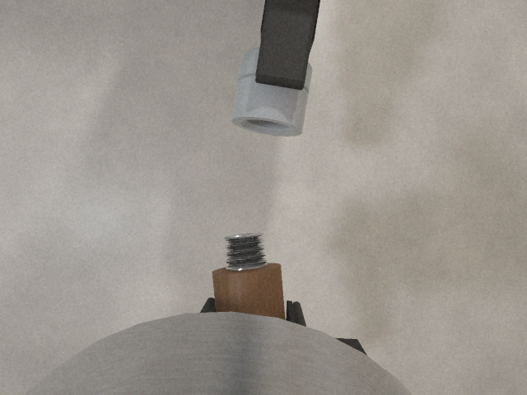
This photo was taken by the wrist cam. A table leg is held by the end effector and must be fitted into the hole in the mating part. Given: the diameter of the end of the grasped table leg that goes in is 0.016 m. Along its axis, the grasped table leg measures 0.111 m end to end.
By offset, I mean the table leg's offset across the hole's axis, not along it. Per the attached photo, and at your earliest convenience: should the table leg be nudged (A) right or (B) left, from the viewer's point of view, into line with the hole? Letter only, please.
A
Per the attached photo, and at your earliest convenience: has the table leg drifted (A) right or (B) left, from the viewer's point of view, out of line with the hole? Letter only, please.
B
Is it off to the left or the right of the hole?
left
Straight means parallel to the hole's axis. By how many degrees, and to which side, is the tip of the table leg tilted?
14° to the left
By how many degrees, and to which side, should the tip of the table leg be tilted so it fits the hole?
14° to the right
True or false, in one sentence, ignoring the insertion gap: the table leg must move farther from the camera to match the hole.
True, it must move farther from the camera.
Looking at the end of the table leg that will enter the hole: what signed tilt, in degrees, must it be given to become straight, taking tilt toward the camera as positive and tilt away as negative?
9°
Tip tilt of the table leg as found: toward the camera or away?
As found, the tip is tilted 9° away from the camera.
